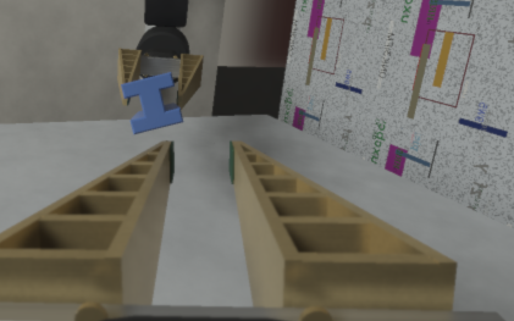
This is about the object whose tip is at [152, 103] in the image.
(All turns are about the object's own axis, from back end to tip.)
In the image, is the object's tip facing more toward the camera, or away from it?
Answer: toward
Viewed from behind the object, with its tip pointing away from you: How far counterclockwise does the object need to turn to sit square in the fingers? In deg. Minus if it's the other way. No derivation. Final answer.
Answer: +19
